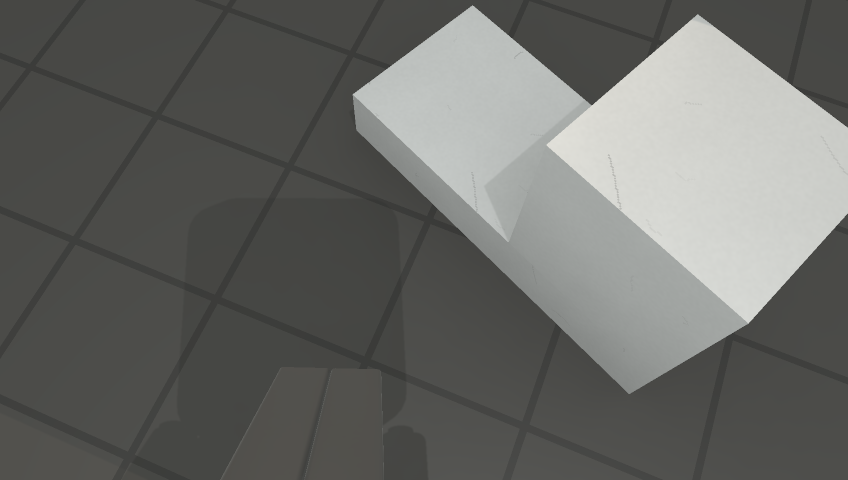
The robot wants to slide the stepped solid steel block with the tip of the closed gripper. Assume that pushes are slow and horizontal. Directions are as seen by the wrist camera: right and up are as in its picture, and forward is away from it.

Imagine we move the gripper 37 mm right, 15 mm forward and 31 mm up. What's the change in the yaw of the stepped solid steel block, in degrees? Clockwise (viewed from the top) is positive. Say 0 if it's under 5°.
0
